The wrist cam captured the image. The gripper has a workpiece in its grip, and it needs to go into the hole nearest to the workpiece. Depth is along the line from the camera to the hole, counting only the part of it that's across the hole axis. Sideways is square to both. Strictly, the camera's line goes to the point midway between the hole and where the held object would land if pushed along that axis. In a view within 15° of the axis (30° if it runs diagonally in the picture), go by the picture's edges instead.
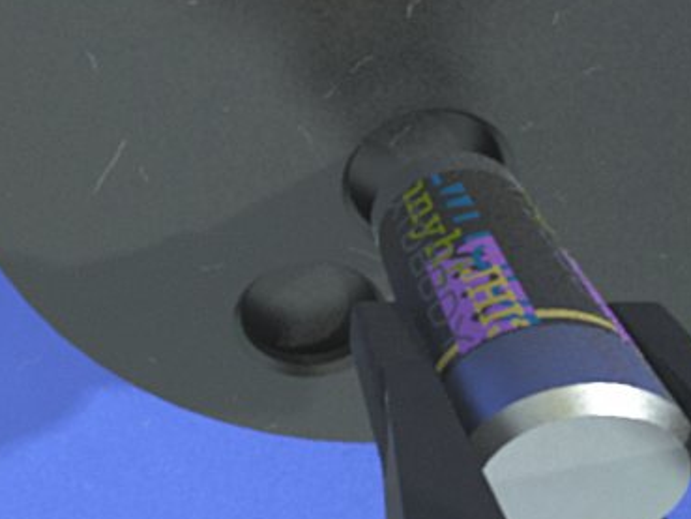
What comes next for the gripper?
It's lined up and straight, so push it straight in.

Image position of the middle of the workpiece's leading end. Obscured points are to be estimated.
[442, 207]

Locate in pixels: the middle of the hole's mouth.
[428, 184]

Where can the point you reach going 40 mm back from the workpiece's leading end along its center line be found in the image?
[542, 407]

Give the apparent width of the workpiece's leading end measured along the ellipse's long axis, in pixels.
129 px

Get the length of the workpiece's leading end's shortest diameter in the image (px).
100 px

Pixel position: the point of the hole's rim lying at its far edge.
[455, 239]

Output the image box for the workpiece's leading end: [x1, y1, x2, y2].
[379, 154, 507, 256]

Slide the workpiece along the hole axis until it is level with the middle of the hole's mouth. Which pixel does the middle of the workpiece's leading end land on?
[428, 178]
